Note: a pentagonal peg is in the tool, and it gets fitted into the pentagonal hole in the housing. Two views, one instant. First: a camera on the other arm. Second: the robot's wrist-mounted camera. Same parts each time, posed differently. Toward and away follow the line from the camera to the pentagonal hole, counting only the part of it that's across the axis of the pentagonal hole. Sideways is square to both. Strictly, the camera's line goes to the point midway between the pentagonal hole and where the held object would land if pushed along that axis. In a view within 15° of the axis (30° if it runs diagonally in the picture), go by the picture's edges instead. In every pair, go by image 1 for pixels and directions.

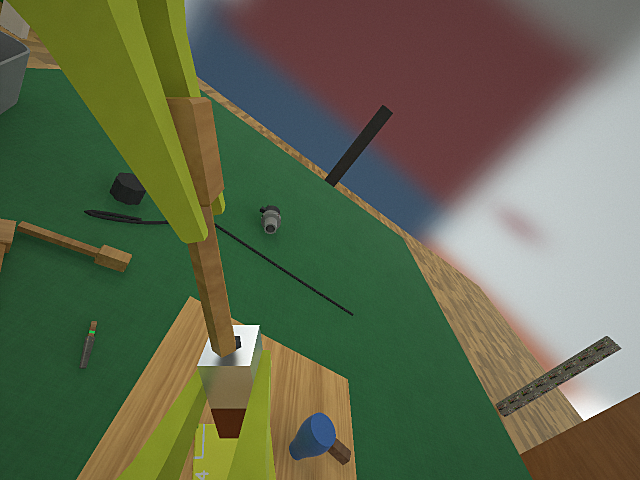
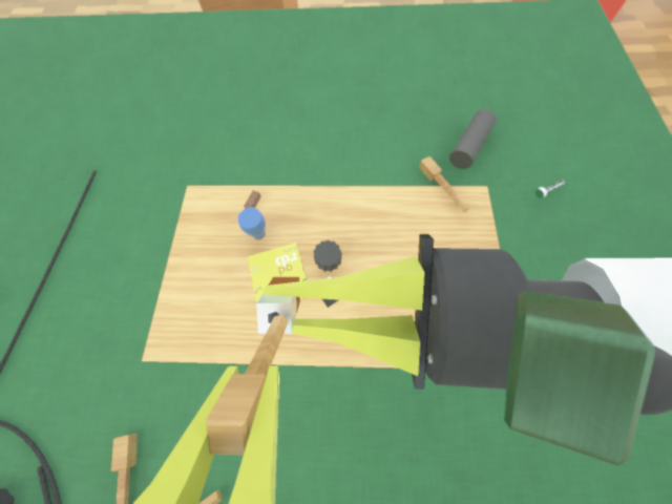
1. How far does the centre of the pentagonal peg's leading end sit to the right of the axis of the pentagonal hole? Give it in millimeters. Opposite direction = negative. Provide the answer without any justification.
-2
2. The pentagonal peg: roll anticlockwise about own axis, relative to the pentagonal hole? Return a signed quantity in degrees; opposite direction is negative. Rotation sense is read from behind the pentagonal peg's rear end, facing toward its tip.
0
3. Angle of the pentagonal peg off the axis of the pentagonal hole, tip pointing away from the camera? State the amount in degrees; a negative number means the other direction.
-2
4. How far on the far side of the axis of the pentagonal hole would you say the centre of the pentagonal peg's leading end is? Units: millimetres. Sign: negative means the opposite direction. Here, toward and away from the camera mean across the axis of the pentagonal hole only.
-4
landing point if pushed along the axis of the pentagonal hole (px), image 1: (226, 353)
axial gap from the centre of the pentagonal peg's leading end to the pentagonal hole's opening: 3 mm

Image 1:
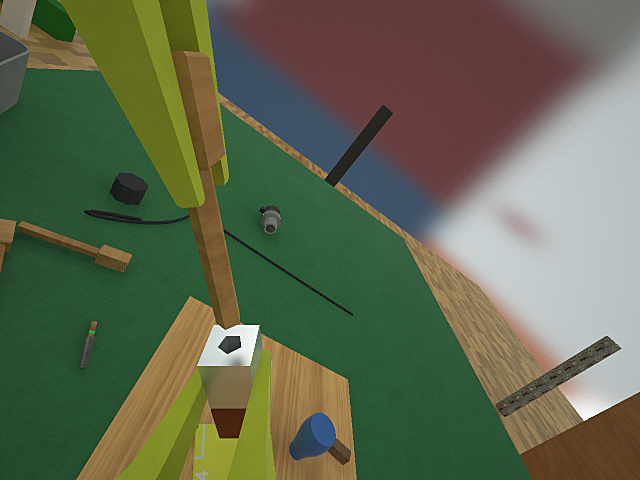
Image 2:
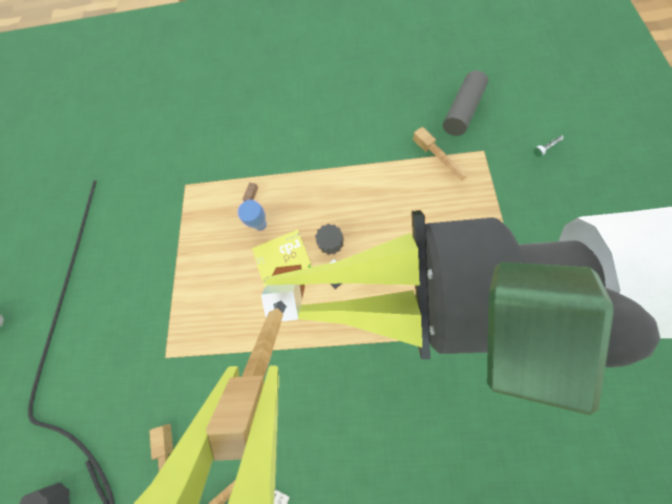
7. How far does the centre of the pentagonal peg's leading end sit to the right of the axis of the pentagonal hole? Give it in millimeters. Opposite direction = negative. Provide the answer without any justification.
+1
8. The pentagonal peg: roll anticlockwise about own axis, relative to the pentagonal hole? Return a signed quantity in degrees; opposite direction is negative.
-3
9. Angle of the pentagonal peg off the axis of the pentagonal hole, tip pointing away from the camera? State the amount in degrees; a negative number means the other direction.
0
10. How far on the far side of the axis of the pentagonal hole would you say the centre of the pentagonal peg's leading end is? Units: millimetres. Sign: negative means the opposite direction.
-1
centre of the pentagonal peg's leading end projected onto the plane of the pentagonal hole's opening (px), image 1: (234, 344)
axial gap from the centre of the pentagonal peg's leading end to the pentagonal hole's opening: 12 mm
